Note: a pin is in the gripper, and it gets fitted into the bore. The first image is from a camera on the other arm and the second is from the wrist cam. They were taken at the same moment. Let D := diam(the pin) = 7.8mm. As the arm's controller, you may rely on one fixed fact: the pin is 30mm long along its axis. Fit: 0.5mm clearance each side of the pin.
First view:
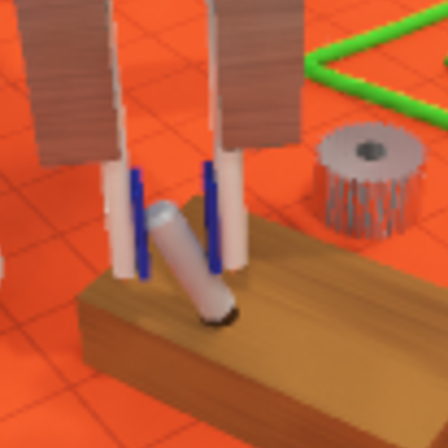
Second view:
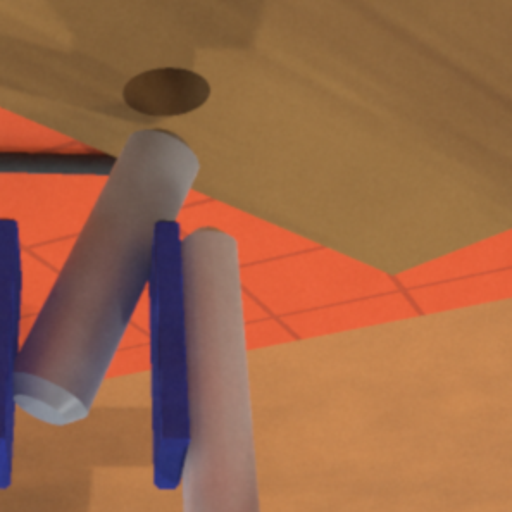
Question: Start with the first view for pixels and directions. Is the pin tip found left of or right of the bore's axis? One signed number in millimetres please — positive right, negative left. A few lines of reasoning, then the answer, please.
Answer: Tip at [221, 311], bore at [218, 314]
Gap along the axis ≈ 3.9 mm
Pushed straight in, it lands at [221, 324]
Its miss has a component of 2.2 px right
Scale that way ≈ 4.62 px/mm
Offset = 2.2 / 4.62 = 0.5 mm
=> 0.5

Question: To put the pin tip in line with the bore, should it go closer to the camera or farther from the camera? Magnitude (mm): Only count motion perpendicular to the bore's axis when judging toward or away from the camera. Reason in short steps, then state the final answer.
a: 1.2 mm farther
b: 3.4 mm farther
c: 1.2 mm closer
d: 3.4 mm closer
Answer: The first view: tip at [221, 311], bore at [218, 314]
The second view: tip at [167, 144], bore at [166, 92]
Let g be the gap along the axis, d the offset away from the first view's camera, and s the offset to the right in the first view
s ≈ 0.5 mm
In the first view it looks 0.7 mm out along the axis: 0.75 g + 0.66 d = 0.7
In the second view it looks 5.2 mm out along the axis: 0.83 g - 0.55 d + 0.09 s = 5.2
Solving: g = 3.9 mm, d = -3.4 mm
=> b

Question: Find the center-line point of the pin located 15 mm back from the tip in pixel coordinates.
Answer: [189, 261]

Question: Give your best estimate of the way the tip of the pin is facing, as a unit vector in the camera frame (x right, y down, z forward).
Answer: [0.46, 0.65, 0.61]

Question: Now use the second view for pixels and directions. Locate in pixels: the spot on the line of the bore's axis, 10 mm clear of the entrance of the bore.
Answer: [171, 180]

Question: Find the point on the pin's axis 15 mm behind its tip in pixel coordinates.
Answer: [108, 267]

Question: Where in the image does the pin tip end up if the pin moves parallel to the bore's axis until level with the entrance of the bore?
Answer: [166, 111]

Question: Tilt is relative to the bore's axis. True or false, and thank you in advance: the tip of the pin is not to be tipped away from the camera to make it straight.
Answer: True
